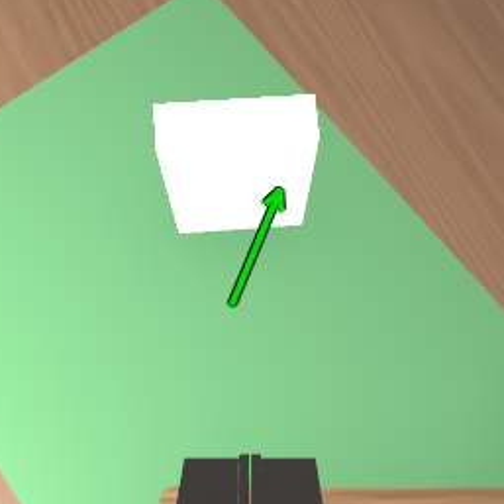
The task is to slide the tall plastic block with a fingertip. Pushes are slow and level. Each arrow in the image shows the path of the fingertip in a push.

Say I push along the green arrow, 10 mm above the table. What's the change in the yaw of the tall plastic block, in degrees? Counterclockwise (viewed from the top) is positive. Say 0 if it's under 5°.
34
